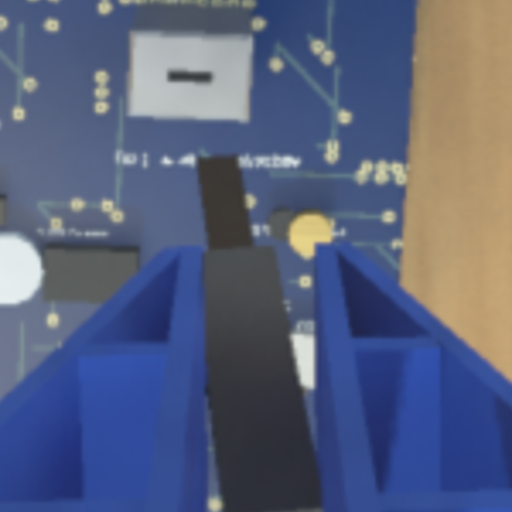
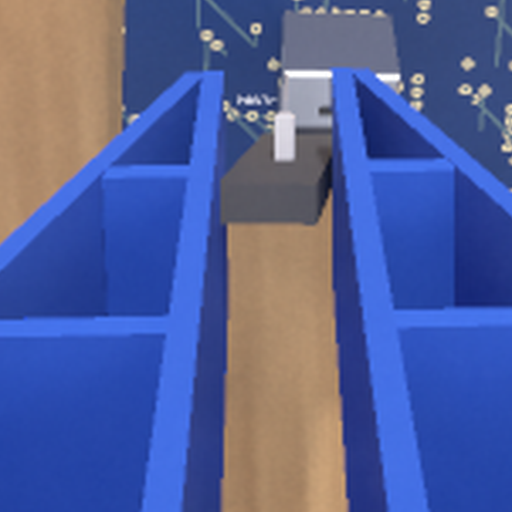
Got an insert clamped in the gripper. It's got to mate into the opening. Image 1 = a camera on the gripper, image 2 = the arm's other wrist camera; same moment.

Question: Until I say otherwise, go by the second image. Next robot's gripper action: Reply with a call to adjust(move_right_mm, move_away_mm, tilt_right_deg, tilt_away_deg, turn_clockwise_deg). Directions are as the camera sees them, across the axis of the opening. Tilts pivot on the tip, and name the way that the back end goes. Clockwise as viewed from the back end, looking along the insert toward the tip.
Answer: adjust(2.3, 4.5, 5, 23, 4)
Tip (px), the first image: (217, 158)
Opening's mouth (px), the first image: (189, 76)
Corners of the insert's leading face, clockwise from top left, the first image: (195, 157), (238, 153), (238, 159), (195, 162)
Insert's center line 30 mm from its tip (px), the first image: (260, 432)
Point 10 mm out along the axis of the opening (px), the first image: (186, 105)
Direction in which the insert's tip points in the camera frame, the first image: [-0.14, -0.49, 0.86]
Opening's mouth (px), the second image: (340, 112)
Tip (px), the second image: (315, 129)
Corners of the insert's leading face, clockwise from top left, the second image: (295, 126), (336, 126), (336, 133), (295, 132)
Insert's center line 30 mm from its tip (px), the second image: (279, 184)
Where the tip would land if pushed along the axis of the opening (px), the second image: (313, 71)
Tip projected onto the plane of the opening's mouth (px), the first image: (218, 123)
